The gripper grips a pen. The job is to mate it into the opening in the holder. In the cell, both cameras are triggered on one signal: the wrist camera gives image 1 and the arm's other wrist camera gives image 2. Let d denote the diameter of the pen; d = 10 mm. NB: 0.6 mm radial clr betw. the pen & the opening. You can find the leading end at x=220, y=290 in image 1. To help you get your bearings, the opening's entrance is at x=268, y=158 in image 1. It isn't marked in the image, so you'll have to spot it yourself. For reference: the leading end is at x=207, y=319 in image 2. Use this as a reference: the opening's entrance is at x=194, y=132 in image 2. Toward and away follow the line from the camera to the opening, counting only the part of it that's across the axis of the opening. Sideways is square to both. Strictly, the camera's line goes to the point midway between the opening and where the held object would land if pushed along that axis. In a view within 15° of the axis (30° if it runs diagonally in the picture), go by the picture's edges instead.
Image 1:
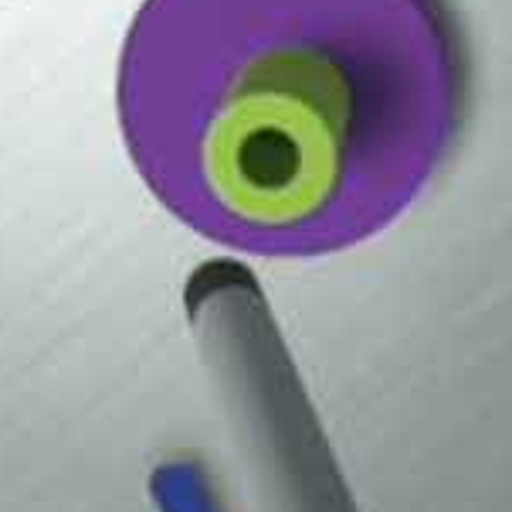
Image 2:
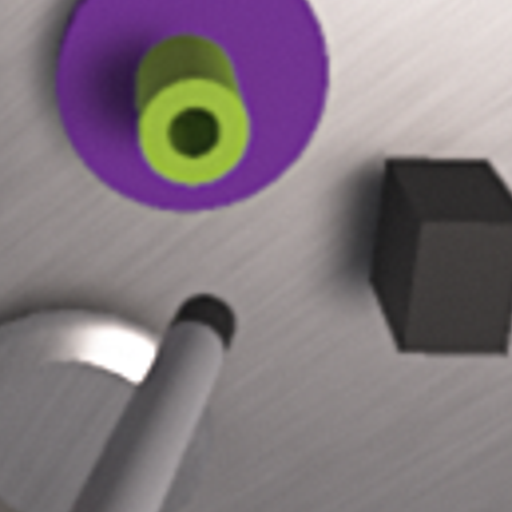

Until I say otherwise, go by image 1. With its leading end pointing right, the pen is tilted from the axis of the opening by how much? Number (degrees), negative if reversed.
-14

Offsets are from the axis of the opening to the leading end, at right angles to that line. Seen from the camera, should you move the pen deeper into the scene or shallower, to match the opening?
Deeper
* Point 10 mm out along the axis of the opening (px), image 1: x=262, y=175
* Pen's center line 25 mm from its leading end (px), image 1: x=249, y=367
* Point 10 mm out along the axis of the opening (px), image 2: x=196, y=148
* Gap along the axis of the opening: 79 mm
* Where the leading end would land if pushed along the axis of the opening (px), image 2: x=182, y=156
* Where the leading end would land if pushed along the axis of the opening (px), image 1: x=280, y=128

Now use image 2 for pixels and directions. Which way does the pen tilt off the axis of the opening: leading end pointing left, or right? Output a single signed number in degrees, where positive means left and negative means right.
-15
